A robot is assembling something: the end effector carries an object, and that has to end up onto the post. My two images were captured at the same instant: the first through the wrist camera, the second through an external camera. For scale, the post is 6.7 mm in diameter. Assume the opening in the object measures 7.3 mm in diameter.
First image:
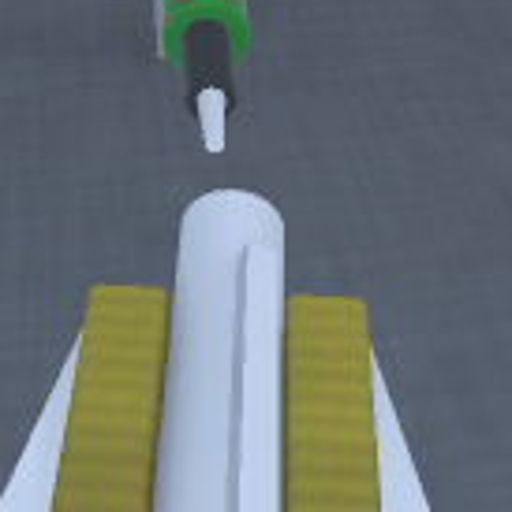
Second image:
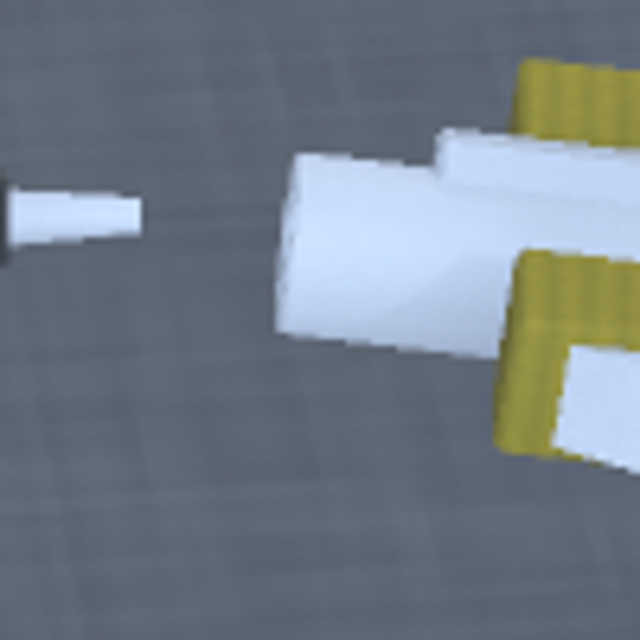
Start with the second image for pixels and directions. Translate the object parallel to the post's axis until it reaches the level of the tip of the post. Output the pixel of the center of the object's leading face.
(138,245)
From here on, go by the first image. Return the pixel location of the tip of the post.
(214,145)
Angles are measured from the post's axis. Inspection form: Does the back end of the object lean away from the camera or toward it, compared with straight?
The back end leans 5° away from the camera.
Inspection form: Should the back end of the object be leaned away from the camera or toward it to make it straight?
The back end should be leaned 5° toward the camera.
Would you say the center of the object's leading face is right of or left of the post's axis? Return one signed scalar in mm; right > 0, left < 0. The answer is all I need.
1.1
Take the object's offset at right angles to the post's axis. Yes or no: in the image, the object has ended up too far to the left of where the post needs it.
No
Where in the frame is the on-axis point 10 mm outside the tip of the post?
(220,209)
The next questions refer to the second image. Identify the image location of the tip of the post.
(140,215)
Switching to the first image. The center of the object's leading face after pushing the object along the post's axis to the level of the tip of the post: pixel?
(227,171)
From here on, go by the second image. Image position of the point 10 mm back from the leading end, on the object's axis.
(453,262)
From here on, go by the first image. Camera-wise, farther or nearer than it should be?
Farther
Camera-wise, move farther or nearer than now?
Nearer
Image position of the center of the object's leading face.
(232,228)
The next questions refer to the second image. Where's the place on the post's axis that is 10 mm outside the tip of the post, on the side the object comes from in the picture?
(310,211)
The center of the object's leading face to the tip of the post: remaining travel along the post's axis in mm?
8.7 mm
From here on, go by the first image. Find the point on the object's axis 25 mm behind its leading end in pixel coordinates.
(220,467)
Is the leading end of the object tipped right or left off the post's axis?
Right
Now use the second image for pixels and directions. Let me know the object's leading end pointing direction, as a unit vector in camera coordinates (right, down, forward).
[-0.99, -0.12, 0.05]
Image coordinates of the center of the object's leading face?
(285,242)
